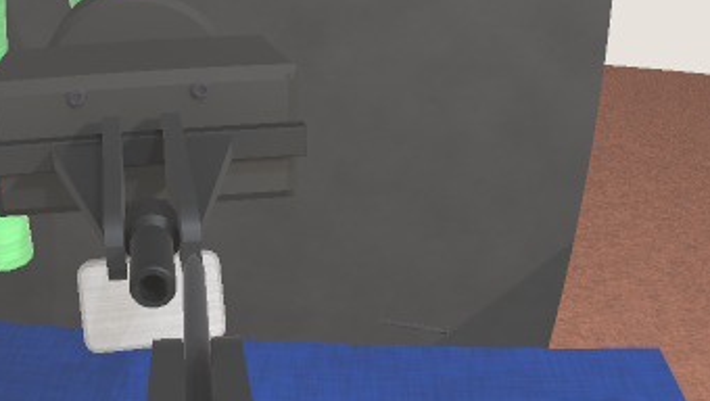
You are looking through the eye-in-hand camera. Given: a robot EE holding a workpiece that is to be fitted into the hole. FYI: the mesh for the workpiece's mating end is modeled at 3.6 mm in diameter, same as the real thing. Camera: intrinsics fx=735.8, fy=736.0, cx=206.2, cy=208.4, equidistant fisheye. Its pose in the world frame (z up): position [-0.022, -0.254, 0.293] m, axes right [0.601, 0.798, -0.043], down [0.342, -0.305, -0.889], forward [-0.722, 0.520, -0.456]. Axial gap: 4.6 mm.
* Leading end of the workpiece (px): (193, 254)
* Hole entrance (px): (152, 288)
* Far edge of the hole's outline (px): (154, 302)
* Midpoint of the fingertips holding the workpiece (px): (197, 366)
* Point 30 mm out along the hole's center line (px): (156, 390)
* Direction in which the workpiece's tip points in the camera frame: [-0.04, -0.40, 0.92]
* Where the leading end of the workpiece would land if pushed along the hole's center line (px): (191, 242)
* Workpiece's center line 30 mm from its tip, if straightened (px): (207, 356)
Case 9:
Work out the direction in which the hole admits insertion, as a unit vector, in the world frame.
[-0.84, 0.53, -0.07]
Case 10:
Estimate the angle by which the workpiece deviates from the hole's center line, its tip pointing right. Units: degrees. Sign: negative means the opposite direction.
2
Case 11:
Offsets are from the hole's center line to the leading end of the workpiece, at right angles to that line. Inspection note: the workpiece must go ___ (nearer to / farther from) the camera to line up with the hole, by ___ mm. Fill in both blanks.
Farther from, 8.4 mm
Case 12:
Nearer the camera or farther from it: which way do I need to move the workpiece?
Farther from it.
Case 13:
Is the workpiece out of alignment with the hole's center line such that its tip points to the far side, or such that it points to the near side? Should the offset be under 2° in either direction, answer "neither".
neither
